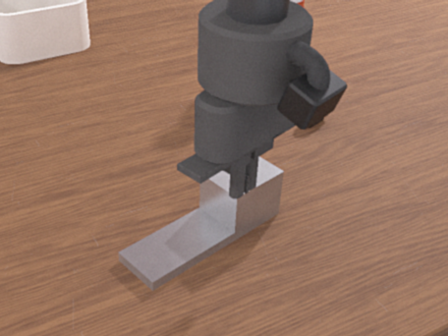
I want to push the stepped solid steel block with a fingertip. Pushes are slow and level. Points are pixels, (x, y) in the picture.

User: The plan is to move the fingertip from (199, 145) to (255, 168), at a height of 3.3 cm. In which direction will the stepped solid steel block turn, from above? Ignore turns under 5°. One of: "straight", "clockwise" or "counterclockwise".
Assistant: clockwise
